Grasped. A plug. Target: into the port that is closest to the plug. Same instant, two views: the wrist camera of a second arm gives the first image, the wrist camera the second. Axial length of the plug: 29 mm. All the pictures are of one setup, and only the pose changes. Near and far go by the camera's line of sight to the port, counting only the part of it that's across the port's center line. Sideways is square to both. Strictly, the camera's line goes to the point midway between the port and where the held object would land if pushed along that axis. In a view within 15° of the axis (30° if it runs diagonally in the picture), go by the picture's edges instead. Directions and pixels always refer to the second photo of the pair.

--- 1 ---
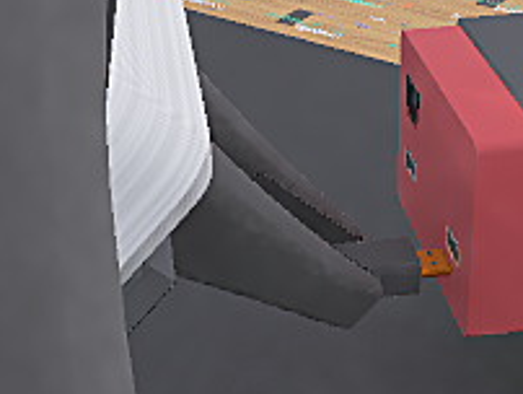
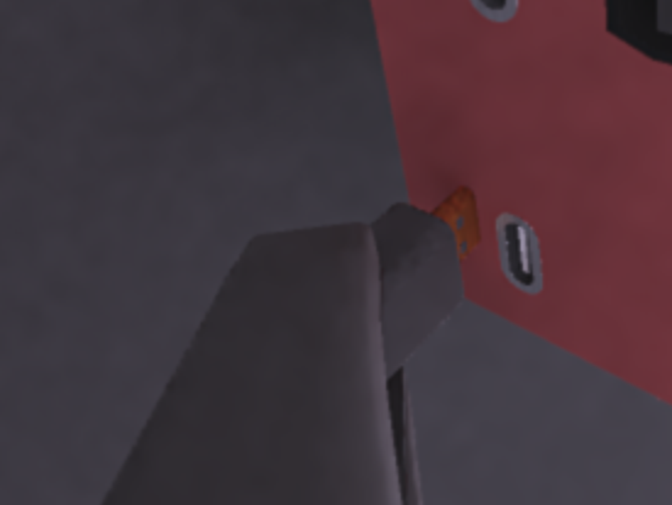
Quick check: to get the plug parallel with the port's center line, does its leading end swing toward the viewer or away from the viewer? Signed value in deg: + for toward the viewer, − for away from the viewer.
0
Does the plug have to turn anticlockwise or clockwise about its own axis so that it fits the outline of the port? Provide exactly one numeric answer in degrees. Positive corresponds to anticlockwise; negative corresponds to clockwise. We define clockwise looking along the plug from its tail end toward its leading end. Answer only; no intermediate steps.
0
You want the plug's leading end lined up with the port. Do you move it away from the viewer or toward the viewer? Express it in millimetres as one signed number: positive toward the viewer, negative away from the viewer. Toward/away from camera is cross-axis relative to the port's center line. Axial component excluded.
0.9
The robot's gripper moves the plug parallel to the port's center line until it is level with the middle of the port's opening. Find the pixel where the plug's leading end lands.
[471, 212]
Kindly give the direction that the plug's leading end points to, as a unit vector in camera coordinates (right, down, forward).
[0.66, -0.51, 0.55]
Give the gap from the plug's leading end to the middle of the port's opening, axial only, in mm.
0.2

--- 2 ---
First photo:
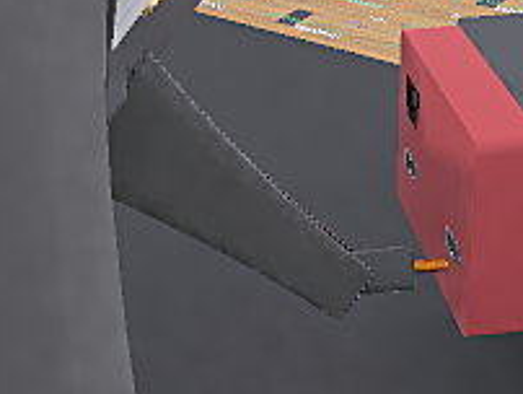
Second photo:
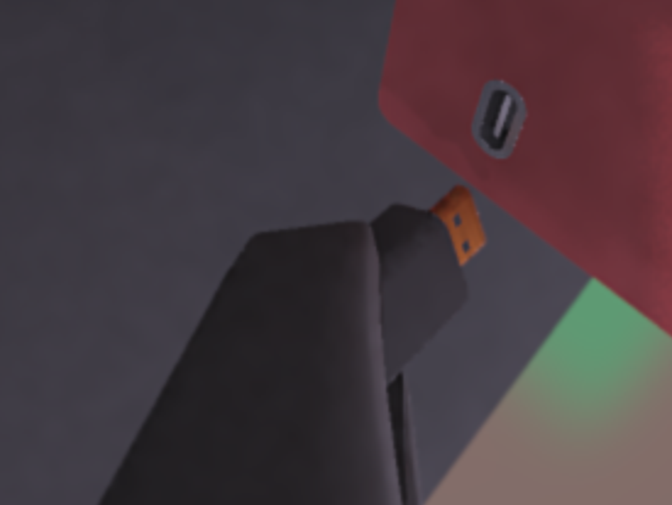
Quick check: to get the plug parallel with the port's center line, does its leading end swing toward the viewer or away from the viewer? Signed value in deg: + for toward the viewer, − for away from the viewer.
0
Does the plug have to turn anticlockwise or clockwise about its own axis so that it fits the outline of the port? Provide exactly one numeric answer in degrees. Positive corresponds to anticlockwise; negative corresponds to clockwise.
-33
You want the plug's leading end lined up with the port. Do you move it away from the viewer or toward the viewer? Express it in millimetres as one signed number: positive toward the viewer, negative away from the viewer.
8.6
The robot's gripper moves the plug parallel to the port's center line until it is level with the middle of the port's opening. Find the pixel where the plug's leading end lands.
[497, 188]
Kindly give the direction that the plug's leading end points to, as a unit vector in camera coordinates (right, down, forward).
[0.67, -0.51, 0.55]
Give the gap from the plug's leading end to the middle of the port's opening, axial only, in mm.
5.0
